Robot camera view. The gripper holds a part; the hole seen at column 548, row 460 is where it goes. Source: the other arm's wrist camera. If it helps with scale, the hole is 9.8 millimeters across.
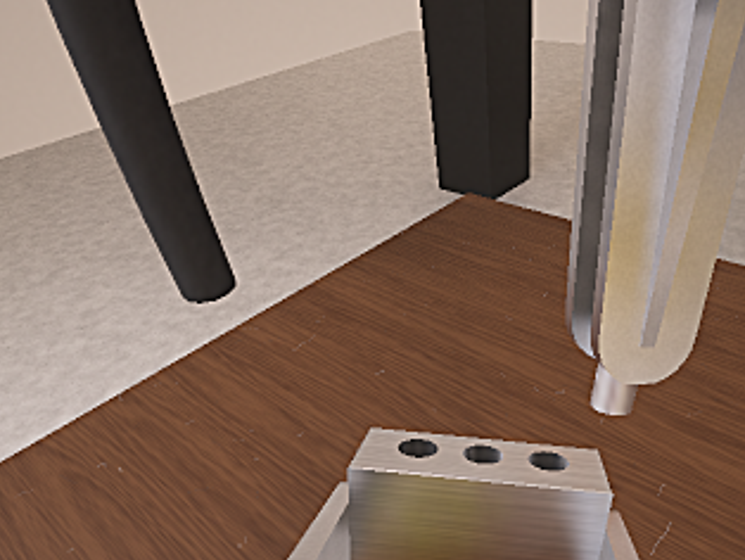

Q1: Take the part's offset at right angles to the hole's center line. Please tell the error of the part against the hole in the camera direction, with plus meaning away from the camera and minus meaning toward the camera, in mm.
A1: +6 mm
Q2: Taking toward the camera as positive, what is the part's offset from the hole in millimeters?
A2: -6 mm
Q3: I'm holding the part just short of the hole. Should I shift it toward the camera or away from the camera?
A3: I should shift it toward the camera.
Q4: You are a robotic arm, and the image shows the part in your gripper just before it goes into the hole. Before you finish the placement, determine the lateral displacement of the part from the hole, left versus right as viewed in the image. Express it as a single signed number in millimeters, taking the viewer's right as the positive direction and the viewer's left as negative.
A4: +12 mm
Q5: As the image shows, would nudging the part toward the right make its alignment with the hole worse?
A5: Yes
